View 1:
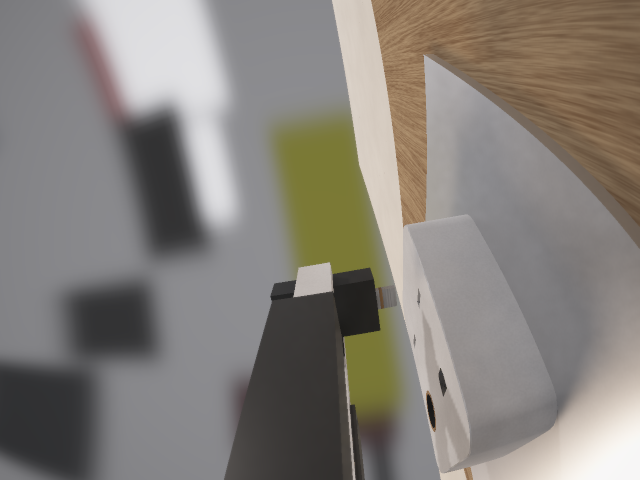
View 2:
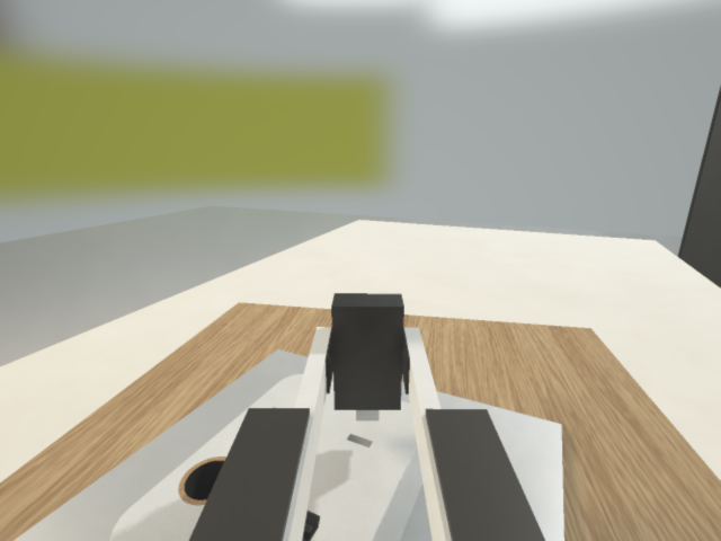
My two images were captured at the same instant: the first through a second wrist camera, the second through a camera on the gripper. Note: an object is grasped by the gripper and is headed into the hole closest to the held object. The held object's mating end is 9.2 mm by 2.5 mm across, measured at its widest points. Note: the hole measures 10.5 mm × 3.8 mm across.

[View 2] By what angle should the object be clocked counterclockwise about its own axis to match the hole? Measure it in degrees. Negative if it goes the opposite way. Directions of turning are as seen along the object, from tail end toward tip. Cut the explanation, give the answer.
-25

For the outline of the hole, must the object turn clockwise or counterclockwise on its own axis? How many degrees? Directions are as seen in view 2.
Clockwise, 25°

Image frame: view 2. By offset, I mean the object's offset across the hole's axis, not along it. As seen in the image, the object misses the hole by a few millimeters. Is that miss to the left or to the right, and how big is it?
To the right, 3.2 mm

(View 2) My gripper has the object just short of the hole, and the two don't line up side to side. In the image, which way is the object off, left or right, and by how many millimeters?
Right, 3.2 mm

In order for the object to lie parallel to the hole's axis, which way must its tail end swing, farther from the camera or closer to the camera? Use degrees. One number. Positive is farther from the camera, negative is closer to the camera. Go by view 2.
+1

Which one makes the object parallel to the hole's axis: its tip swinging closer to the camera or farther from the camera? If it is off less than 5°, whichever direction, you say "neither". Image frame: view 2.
neither
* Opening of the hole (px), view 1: [418, 298]
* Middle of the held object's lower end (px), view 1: [395, 295]
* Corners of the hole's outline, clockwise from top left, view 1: [418, 287], [420, 294], [419, 308], [417, 301]
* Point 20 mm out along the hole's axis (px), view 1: [373, 306]
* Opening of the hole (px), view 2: [359, 440]
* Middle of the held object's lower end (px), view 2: [367, 418]
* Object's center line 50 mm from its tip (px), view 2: [367, 303]
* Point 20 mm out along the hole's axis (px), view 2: [359, 398]
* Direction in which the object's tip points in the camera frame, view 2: [0.00, 0.95, 0.31]
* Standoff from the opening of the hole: 9.9 mm
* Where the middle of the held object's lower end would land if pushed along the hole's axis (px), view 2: [367, 439]
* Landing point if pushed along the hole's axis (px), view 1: [417, 291]

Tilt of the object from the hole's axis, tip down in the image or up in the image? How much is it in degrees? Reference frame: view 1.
0°
